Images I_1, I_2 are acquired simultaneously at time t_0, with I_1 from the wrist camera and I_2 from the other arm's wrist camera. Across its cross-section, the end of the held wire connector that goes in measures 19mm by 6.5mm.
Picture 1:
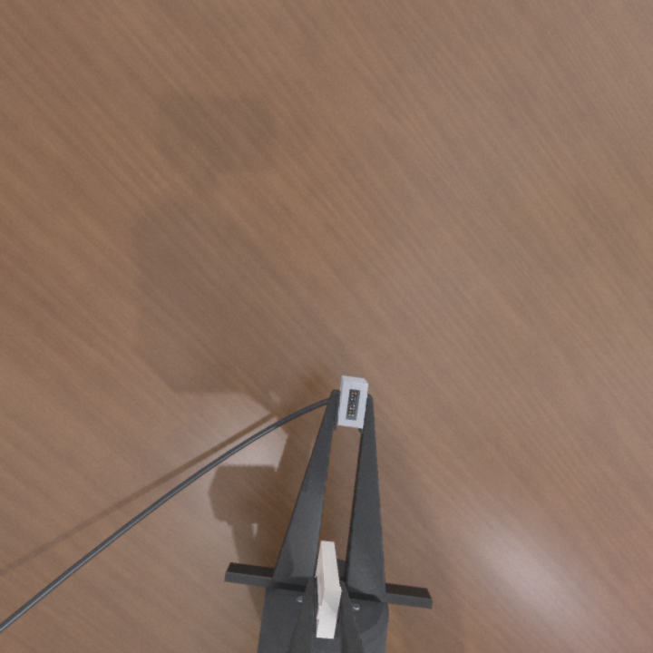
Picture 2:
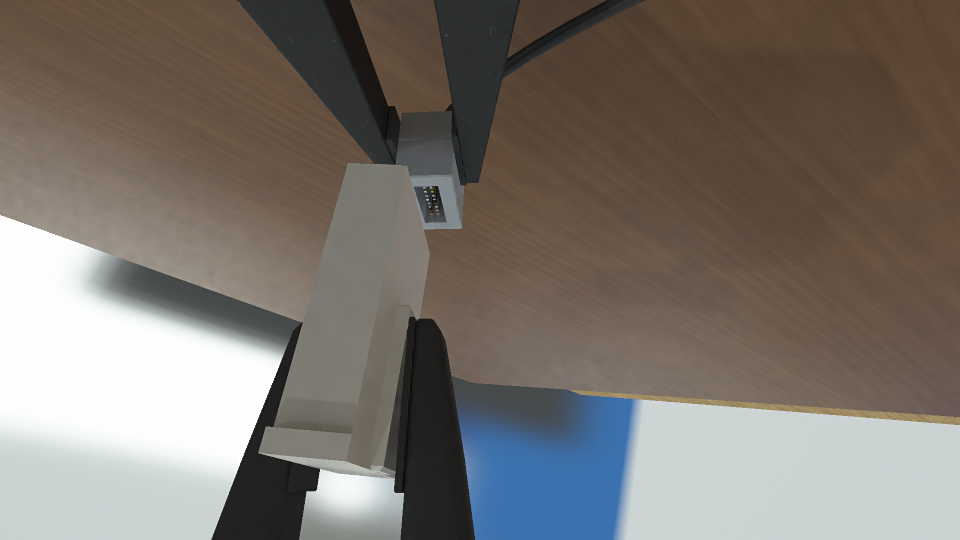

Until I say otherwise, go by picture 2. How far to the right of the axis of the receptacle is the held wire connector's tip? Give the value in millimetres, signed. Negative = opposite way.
-6.2
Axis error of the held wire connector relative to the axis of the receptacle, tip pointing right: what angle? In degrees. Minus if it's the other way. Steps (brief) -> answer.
Tip at [395, 212]
20 mm back along its center line: [362, 367]
If it were straight, that would be at [377, 370]
The difference has a component of 14.9 px left
At about 9.54 px/mm, that's 14.9 / 9.54 = 1.6 mm
Its rear end leans asin(1.6 / 20) = 5° that way, so its tip points right
=> 5
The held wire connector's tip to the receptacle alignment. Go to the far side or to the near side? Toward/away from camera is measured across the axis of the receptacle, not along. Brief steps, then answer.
Picture 2: tip at [395, 212], receptacle at [431, 205]
Picture 1: tip at [324, 559], receptacle at [353, 404]
Let g be the gap along the axis, d the offset away from picture 2's camera, and s the offset to the right in picture 2
s ≈ -6.2 mm
In picture 2 it looks 1.2 mm out along the axis: 0.84 g + 0.55 d + 0.01 s = 1.2
In picture 1 it looks 66.4 mm out along the axis: 0.24 g - 0.75 d - 0.61 s = 66.4
Solving: g = 46.4 mm, d = -68.6 mm
=> far side
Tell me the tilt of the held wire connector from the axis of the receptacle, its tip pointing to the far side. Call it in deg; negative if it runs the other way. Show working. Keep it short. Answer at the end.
If it were straight, the held wire connector would be seen about 58° from end-on
It's seen about 57° from end-on
Its rear end leans 58 - 57 = 1° to the near side, so its tip points to the far side
=> 1
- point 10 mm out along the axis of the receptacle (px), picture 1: [354, 408]
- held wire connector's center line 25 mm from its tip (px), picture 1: [328, 603]
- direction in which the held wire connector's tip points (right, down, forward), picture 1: [-0.07, -0.05, 1.00]
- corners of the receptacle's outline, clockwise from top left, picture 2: [413, 186], [438, 186], [446, 222], [425, 222]
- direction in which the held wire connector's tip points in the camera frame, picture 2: [0.09, -0.88, 0.46]
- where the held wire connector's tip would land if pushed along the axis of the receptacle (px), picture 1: [324, 508]
